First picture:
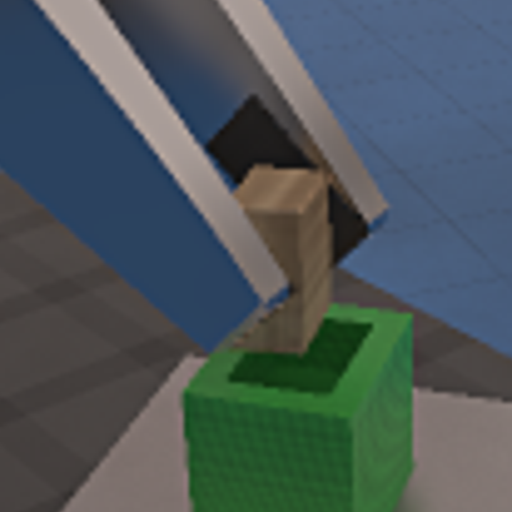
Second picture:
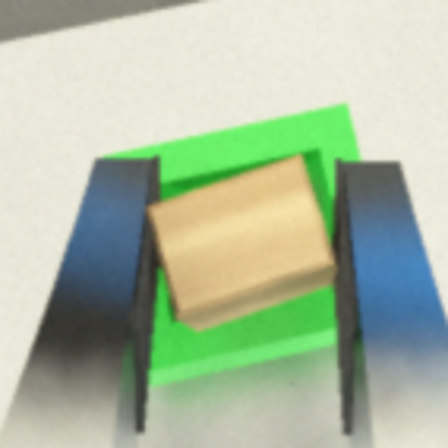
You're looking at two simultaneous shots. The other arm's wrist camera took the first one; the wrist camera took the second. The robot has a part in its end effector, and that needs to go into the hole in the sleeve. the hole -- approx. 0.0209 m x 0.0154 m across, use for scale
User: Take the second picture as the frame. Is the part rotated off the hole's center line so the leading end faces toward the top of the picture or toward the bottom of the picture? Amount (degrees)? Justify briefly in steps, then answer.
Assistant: Leading end at (254, 257)
20 mm back along its center line: (240, 236)
If it were straight, that would be at (256, 232)
The difference has a component of 3.8 px toward the bottom of the picture
At about 10.33 px/mm, that's 3.8 / 10.33 = 0.4 mm
Its rear end leans asin(0.4 / 20) = 1° that way, so its leading end points toward the top of the picture
Final answer: 1° up
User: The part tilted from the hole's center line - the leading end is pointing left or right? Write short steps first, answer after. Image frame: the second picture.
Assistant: Leading end at (254, 257)
20 mm back along its center line: (240, 236)
If it were straight, that would be at (256, 232)
The difference has a component of 15.6 px left
At about 9.9 px/mm, that's 15.6 / 9.9 = 1.6 mm
Its rear end leans asin(1.6 / 20) = 5° that way, so its leading end points right
Final answer: Right
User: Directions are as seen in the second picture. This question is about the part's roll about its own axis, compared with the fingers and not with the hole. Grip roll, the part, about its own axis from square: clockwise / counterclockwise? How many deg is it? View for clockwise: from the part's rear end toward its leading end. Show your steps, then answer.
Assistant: Across its leading end, its midline runs from (189, 280) to (319, 234)
Square in the fingers, that would run from (186, 257) to (323, 257)
So it's rolled about 18° counterclockwise
Final answer: 18° counterclockwise
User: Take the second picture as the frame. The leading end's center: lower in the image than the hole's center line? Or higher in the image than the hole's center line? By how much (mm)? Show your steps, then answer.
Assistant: Leading end at (254, 257), hole at (247, 233)
Gap along the axis ≈ 3.2 mm
Pushed straight in, it lands at (254, 261)
Its miss has a component of 27.9 px toward the bottom of the picture
Scale that way ≈ 9.06 px/mm
Offset = 27.9 / 9.06 = 3.1 mm
Final answer: 3.1 mm lower
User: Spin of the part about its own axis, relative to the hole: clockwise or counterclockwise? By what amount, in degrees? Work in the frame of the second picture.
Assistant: 6° counterclockwise
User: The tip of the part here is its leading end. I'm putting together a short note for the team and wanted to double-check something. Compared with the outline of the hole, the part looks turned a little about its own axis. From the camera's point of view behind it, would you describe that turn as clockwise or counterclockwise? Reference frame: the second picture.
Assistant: Counterclockwise
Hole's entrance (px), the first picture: (301, 351)
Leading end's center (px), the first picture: (278, 329)
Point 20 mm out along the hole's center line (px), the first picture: (296, 224)
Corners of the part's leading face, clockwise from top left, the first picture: (259, 305), (325, 311), (300, 355), (229, 349)
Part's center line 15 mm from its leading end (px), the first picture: (277, 230)
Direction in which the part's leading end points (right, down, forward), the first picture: [0.01, 0.91, 0.42]
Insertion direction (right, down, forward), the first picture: [0.03, 0.87, 0.48]
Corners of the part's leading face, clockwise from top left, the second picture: (176, 236), (305, 191), (334, 279), (202, 325)
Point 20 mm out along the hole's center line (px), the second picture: (247, 205)
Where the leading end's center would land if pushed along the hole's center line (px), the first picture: (279, 349)
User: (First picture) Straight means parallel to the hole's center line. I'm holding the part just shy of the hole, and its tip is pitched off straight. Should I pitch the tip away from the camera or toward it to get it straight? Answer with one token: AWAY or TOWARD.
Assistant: AWAY
